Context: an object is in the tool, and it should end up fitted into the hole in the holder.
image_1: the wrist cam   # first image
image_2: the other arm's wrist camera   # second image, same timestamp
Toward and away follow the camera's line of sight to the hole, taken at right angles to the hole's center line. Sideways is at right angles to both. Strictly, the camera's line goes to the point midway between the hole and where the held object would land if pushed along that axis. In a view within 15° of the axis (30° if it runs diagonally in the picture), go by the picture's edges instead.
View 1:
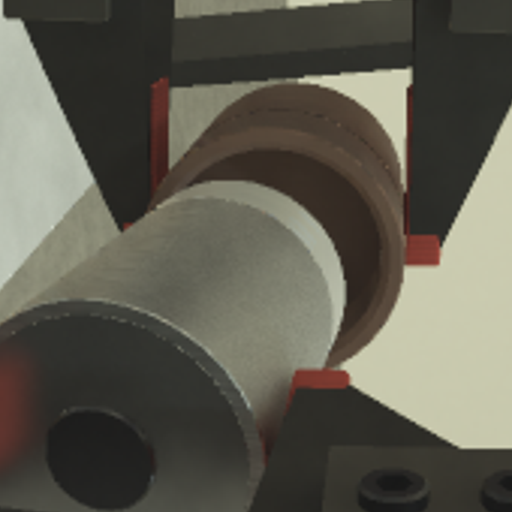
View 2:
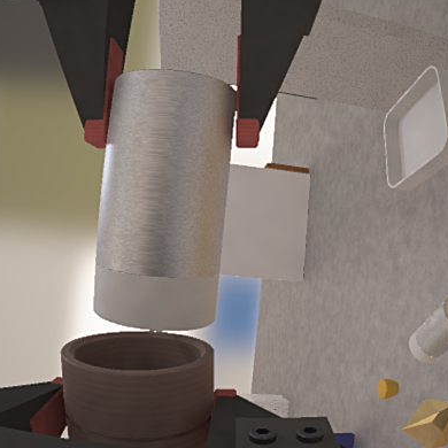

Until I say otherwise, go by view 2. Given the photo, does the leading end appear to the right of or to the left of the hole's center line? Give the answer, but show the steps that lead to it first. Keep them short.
Leading end at (153, 314), hole at (137, 348)
Gap along the axis ≈ 9.4 mm
Pushed straight in, it lands at (154, 347)
Its miss has a component of 17.2 px to the right
Scale that way ≈ 3.68 px/mm
Offset = 17.2 / 3.68 = 4.7 mm
Answer: Right
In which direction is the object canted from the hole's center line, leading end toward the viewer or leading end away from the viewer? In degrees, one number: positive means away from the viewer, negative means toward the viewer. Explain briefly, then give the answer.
If it were straight, the object would be seen about 78° from end-on
It's seen about 75° from end-on
Its rear end leans 78 - 75 = 3° toward the viewer, so its leading end points away from the viewer
Answer: 3
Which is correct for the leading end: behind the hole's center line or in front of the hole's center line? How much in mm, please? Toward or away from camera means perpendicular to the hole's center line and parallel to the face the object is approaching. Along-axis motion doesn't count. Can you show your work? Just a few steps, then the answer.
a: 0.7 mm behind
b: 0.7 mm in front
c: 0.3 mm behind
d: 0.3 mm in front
View 2: leading end at (153, 314), hole at (137, 348)
View 1: leading end at (235, 287), hole at (271, 258)
Let g be the gap along the axis, d the offset away from view 2's camera, and s the offset to the right in view 2
s ≈ 4.7 mm
In view 2 it looks 9.2 mm out along the axis: 0.96 g + 0.28 d - 0.01 s = 9.2
In view 1 it looks 5.9 mm out along the axis: 0.32 g + 0.82 d + 0.49 s = 5.9
Solving: g = 9.4 mm, d = 0.7 mm
Answer: a
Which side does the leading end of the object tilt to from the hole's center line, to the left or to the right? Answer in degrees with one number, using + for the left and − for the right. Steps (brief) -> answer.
Leading end at (153, 314)
50 mm back along its center line: (171, 127)
If it were straight, that would be at (157, 128)
The difference has a component of 13.5 px to the right
At about 3.72 px/mm, that's 13.5 / 3.72 = 3.6 mm
Its rear end leans asin(3.6 / 50) = 4° that way, so its leading end points to the left
Answer: 4
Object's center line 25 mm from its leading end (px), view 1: (192, 341)
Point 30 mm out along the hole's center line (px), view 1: (246, 325)
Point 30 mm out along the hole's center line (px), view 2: (136, 237)
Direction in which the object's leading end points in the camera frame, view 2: [-0.10, 0.99, 0.02]
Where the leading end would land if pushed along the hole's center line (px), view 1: (243, 268)
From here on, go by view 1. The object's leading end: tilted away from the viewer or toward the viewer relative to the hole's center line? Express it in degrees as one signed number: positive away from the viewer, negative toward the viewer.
0
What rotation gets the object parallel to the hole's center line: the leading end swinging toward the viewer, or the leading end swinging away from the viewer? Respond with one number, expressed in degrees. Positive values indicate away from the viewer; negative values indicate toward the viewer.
0
